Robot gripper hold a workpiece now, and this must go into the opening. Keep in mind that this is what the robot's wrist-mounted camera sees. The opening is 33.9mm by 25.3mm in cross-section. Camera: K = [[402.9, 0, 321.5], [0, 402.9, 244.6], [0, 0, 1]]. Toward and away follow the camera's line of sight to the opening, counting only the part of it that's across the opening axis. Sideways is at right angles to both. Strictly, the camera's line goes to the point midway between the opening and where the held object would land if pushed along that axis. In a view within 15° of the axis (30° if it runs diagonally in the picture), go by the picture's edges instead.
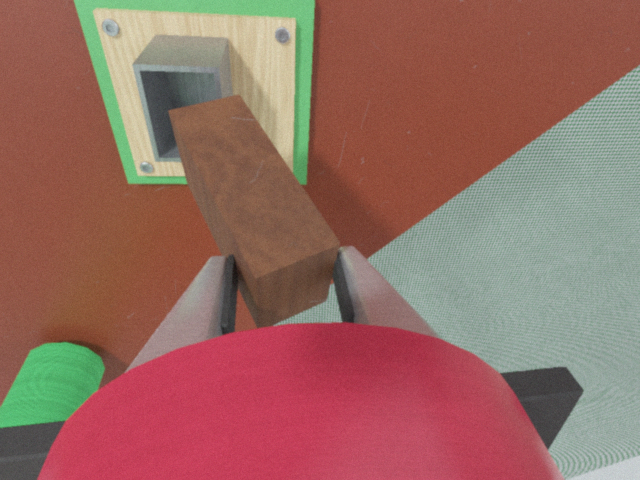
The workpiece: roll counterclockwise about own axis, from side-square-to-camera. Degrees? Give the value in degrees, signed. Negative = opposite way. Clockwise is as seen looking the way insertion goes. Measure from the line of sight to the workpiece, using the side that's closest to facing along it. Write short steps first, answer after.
Across its leading end, its midline runs from (177, 149) to (242, 132)
Square to the camera, that would run from (181, 155) to (240, 125)
So it's rolled about 16° clockwise
=> -16
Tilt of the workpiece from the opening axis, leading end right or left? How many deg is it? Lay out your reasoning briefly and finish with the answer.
Leading end at (211, 140)
50 mm back along its center line: (269, 242)
If it were straight, that would be at (189, 227)
The difference has a component of 83.0 px right
At about 3.54 px/mm, that's 83.0 / 3.54 = 23.4 mm
Its rear end leans asin(23.4 / 50) = 28° that way, so its leading end points left
=> left, 28 deg
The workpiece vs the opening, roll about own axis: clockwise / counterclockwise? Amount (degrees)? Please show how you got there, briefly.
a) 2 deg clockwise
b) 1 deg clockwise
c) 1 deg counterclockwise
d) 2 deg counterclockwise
Across its leading end, its midline runs from (177, 149) to (242, 132)
Matched to the opening, that would run from (177, 148) to (242, 133)
So it's rolled about 2° counterclockwise
=> d
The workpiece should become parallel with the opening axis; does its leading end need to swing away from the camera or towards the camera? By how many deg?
away, 2 deg
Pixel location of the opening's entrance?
(184, 118)
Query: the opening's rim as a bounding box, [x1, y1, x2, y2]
[139, 70, 223, 158]
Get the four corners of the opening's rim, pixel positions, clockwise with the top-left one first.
(139, 70), (214, 72), (223, 158), (159, 157)
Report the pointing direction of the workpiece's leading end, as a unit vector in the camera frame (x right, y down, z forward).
[-0.48, -0.74, 0.47]
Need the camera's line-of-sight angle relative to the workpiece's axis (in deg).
42 deg
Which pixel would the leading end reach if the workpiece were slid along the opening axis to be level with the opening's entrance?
(214, 125)
